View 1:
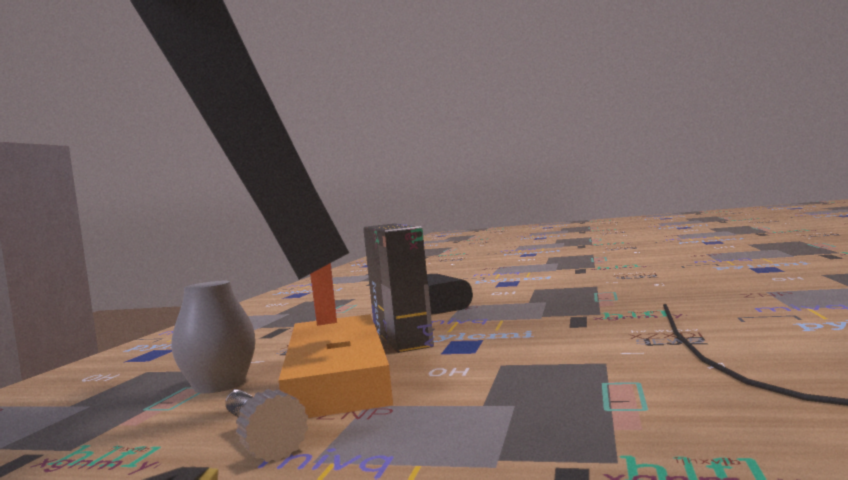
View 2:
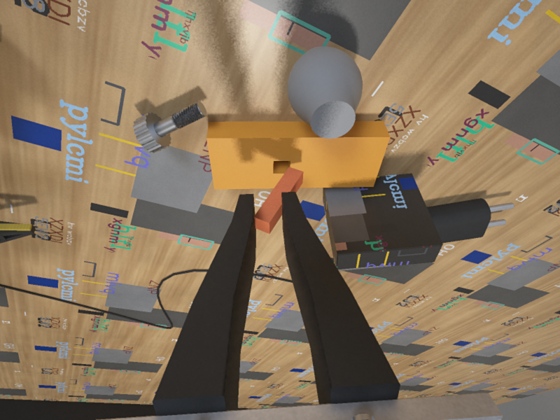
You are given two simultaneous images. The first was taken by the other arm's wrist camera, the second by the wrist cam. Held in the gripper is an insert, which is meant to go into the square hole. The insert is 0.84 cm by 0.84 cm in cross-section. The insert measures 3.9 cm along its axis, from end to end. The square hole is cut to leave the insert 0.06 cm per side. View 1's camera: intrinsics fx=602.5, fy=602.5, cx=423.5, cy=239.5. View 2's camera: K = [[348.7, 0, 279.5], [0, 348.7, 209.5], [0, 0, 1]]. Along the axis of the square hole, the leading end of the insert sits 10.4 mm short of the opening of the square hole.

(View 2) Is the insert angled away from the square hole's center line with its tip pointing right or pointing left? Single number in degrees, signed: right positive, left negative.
29
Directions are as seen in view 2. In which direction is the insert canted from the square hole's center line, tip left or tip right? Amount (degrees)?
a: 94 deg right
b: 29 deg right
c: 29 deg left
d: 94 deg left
b
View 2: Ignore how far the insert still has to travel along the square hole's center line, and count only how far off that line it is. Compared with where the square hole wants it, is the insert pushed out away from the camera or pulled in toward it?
Pulled in
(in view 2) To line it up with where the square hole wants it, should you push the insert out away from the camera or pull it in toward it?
Push out
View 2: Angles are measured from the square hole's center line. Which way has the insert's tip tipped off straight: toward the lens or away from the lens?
Away from the lens, by 4°.
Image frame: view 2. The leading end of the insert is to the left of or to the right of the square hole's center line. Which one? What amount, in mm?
Right, 7.4 mm
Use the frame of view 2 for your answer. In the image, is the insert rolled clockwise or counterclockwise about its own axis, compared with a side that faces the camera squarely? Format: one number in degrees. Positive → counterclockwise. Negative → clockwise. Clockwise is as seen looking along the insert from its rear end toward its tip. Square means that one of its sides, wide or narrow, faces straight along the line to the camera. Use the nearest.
23
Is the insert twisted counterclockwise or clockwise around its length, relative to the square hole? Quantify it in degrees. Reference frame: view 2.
Counterclockwise, 2 deg
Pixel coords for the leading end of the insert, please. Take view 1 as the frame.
(326,317)
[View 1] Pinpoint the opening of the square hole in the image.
(338,344)
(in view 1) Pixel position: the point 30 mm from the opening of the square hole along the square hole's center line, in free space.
(330,272)
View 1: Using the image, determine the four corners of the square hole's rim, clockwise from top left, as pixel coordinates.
(327,343), (350,340), (350,346), (326,349)
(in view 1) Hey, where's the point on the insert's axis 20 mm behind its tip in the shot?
(321,279)
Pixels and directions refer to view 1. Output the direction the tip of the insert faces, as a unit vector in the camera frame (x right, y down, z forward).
[0.00, 0.83, 0.55]
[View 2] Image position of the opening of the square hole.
(281,167)
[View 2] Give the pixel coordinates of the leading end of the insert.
(295,174)
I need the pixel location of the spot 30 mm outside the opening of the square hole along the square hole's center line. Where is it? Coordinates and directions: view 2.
(285,207)
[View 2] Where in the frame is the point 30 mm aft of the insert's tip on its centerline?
(270,212)
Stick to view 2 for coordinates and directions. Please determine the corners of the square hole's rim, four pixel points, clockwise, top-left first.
(273,161), (290,161), (289,173), (273,173)
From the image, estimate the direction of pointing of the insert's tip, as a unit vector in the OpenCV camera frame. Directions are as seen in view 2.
[0.44, -0.67, 0.59]
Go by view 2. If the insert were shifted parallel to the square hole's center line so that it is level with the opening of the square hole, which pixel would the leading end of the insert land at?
(294,162)
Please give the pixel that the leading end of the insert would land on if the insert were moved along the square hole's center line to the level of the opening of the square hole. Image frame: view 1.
(328,342)
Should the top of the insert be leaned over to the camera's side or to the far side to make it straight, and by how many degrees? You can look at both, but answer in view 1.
To the far side, 30 degrees.
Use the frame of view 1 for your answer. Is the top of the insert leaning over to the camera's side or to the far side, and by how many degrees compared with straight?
To the camera's side, 30 degrees.
